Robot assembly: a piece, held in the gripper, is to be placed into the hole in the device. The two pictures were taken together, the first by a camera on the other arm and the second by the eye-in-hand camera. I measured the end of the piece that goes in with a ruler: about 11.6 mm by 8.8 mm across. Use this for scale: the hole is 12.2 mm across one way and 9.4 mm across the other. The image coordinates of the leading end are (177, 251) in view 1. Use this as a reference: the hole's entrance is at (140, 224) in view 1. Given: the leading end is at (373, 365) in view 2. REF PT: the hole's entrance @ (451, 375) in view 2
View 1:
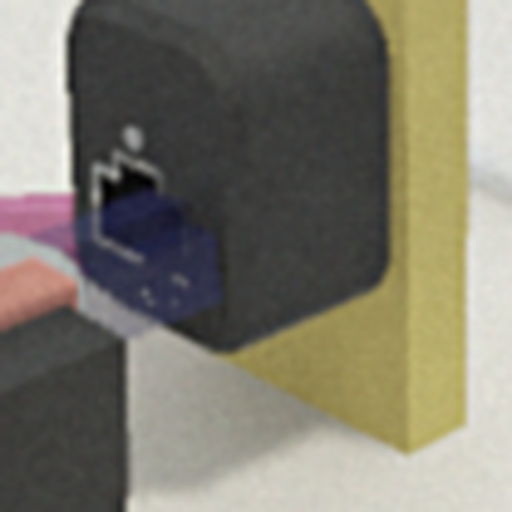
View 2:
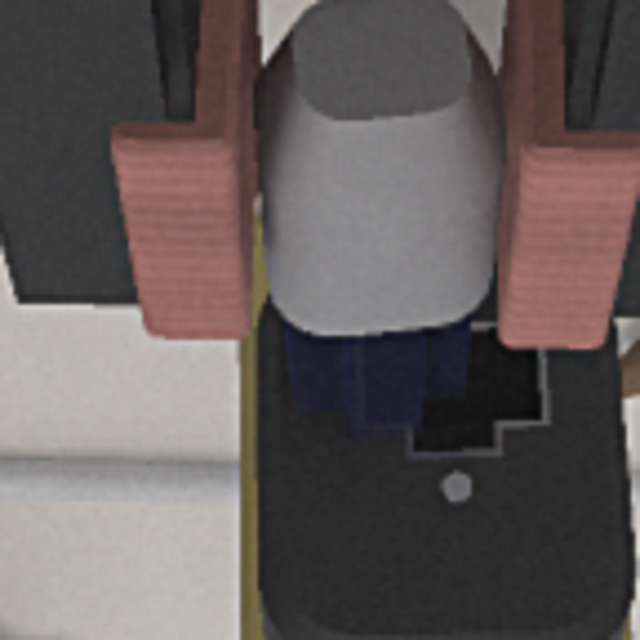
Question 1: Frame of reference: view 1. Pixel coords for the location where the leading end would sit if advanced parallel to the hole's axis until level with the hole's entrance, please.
(178, 250)
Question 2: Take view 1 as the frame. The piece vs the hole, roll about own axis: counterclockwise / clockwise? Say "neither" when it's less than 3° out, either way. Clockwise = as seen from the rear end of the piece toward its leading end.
counterclockwise
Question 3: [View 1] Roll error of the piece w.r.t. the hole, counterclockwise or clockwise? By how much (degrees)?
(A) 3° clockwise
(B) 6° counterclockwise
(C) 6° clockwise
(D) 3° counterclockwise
B
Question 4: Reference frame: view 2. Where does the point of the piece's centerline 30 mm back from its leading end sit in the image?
(379, 109)
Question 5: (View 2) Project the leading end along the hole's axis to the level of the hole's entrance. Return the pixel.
(373, 366)
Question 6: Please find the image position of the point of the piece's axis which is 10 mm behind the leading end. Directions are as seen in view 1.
(90, 286)
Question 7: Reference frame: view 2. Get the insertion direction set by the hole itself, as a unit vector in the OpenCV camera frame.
[0.01, 0.38, 0.92]
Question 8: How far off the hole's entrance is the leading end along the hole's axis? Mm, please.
0.1 mm
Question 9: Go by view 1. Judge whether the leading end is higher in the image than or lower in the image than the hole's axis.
lower
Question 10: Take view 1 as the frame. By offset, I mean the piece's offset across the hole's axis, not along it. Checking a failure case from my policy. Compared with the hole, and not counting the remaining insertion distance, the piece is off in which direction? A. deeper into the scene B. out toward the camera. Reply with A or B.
B
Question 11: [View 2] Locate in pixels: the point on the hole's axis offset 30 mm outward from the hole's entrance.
(475, 120)
